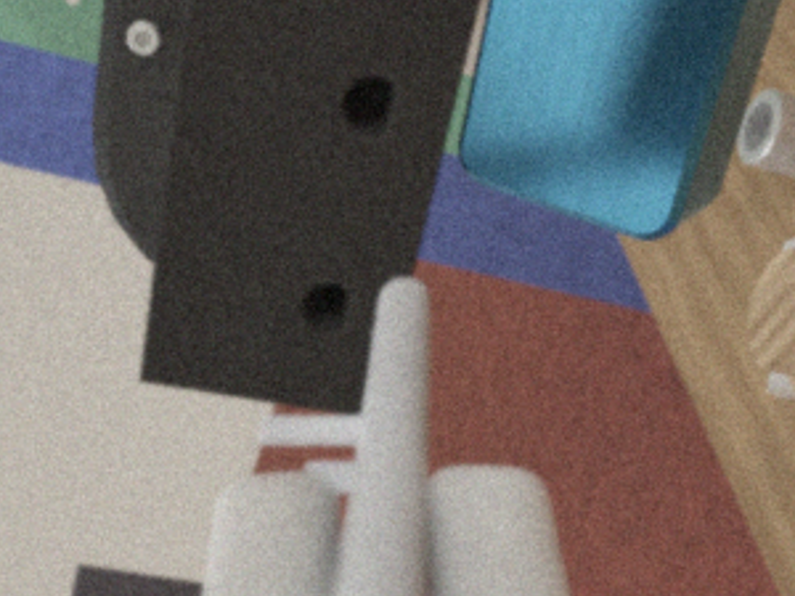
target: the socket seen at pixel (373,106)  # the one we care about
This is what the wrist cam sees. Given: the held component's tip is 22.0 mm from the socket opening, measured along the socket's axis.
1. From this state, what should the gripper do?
Swing the held component's rear end 3° right and 13° to the far side, pivoting on its tip. Turn it 13° clockwise, as seen from its rear end. Shift the held component 2 mm left and 9 mm to the near side. Then guide it straight in.
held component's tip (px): (407, 306)
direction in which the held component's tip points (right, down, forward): [0.05, -0.34, 0.94]
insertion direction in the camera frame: [-0.02, -0.54, 0.84]
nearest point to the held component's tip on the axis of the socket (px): (379, 204)
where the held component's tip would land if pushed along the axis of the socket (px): (398, 197)
